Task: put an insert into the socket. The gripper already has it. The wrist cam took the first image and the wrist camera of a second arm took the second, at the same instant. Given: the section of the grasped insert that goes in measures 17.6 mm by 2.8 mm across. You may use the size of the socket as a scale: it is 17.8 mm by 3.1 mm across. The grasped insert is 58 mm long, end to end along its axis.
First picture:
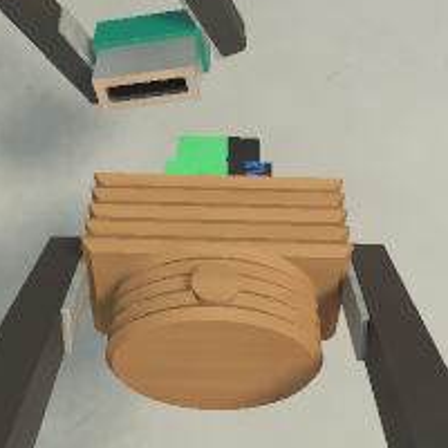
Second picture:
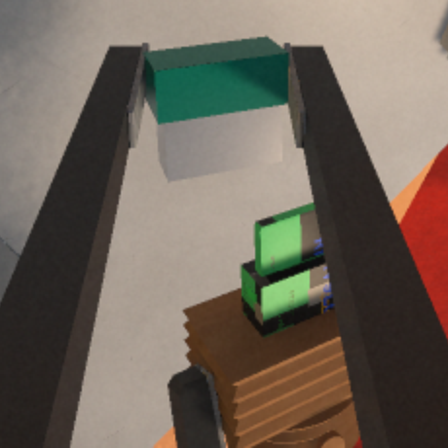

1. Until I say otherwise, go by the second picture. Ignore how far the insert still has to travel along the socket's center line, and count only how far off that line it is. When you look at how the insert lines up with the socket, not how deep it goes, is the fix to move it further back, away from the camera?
No
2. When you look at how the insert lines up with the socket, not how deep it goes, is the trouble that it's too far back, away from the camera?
Yes
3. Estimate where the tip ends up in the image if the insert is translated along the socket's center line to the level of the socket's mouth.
(288, 141)
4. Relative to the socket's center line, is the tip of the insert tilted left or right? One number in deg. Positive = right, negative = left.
0.0
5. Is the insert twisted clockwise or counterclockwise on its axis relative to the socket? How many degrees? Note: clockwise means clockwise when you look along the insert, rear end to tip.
10.8° clockwise
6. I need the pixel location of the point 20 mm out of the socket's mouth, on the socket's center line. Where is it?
(224, 246)
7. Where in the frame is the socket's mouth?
(220, 161)
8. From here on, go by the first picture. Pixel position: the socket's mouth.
(146, 89)
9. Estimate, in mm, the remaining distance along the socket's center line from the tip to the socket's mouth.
17.9 mm
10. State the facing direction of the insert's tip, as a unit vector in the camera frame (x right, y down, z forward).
[0.03, -0.68, 0.73]
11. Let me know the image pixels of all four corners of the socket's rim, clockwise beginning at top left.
(108, 89), (182, 79), (185, 90), (112, 100)
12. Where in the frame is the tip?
(218, 141)
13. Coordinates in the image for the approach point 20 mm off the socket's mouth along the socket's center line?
(138, 144)
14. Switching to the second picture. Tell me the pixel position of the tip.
(290, 213)
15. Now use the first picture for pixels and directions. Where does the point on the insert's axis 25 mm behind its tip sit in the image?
(216, 223)
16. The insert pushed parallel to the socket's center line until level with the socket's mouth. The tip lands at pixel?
(220, 93)
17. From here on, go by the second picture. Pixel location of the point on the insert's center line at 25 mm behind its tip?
(292, 309)
